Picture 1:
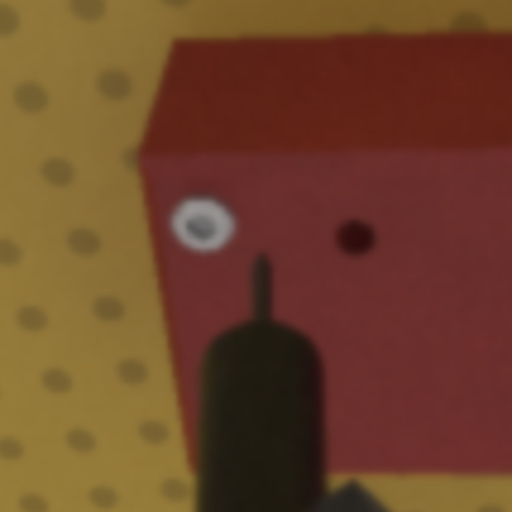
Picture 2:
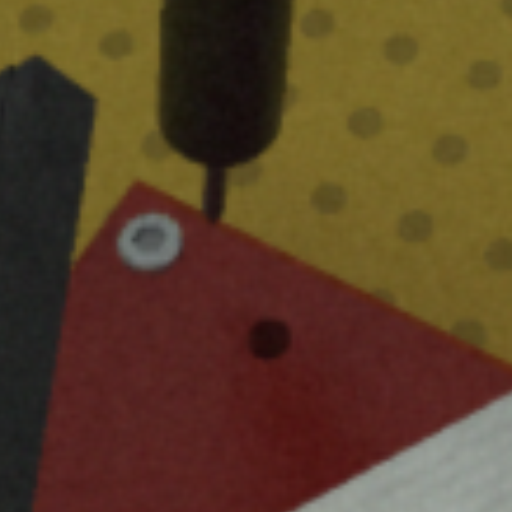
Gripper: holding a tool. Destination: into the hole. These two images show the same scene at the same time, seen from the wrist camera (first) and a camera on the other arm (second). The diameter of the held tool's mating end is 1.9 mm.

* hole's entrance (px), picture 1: (355, 238)
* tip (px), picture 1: (262, 251)
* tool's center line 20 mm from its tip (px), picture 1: (261, 389)
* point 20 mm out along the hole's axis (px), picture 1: (331, 384)
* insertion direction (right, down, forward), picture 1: [0.13, -0.67, 0.73]
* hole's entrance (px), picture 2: (268, 338)
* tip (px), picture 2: (212, 224)
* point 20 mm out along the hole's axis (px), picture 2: (241, 217)
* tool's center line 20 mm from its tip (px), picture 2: (221, 97)
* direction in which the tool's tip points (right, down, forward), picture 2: [-0.12, 0.63, 0.77]
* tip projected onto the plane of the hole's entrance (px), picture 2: (222, 266)
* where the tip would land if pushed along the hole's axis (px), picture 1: (272, 203)
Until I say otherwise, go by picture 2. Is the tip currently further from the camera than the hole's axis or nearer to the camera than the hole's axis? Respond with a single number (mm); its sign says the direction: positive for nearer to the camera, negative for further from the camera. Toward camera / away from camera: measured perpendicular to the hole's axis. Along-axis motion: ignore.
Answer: -7.5
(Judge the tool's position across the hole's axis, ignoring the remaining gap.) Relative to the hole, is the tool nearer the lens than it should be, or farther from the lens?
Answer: Farther
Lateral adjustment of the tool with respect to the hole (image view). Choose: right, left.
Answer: Right
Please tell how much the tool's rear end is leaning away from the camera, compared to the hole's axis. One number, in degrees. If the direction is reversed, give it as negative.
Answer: -3
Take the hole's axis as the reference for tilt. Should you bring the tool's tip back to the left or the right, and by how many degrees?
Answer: The right, 8°
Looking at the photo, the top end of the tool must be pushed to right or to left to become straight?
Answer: left
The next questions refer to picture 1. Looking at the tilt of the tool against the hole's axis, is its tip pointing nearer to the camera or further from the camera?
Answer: further
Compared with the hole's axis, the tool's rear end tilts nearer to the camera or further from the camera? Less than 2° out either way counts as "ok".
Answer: nearer
